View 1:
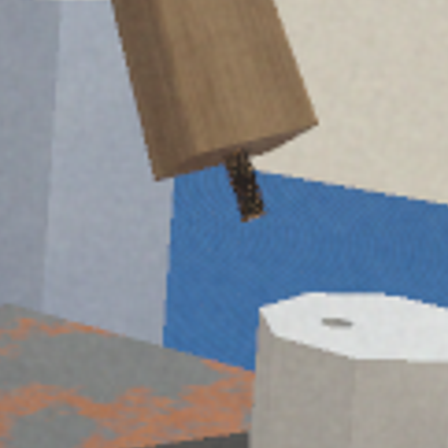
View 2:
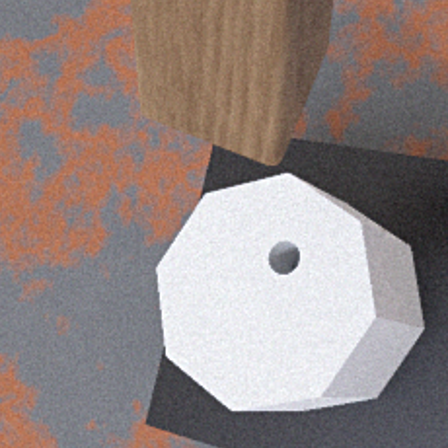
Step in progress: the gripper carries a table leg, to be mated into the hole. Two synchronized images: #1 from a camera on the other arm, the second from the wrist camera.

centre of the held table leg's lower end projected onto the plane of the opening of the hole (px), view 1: (245, 343)
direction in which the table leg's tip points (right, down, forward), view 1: [0.29, 0.94, -0.20]
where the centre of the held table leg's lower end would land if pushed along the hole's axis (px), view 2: (285, 132)
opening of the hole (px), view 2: (284, 257)
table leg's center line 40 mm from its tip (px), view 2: (236, 12)
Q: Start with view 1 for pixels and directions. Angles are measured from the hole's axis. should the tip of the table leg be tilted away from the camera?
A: yes
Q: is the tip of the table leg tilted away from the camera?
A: no
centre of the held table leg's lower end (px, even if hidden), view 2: (235, 101)
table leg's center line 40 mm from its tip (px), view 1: (197, 29)
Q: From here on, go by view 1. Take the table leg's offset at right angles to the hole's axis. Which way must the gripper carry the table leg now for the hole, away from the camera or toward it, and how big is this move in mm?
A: Away from the camera, 20.0 mm.
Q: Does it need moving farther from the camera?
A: Yes.
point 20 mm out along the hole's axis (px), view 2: (244, 243)
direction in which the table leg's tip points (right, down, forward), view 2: [0.01, 0.41, 0.91]
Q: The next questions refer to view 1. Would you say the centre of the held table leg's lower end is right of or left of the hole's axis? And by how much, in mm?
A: left, 18.4 mm
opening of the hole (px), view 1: (336, 323)
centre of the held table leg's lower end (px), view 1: (254, 218)
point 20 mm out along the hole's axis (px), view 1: (343, 230)
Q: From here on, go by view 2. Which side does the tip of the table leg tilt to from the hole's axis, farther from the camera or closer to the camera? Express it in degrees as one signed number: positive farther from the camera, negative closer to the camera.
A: 20.9
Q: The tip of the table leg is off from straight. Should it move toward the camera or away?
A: toward
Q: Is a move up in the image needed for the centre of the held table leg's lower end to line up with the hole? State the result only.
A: no
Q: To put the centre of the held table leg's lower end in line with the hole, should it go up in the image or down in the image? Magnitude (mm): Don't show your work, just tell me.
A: down, 24.1 mm
